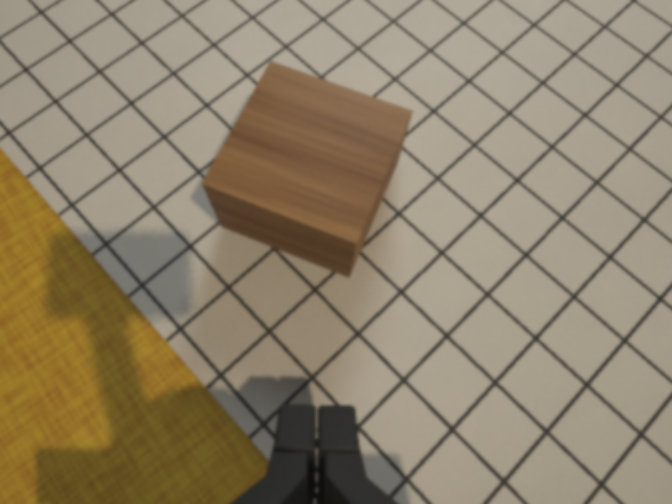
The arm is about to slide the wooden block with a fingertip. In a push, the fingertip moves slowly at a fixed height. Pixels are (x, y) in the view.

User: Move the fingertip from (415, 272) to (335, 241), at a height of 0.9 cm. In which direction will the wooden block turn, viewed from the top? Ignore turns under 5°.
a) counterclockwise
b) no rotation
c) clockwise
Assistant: c
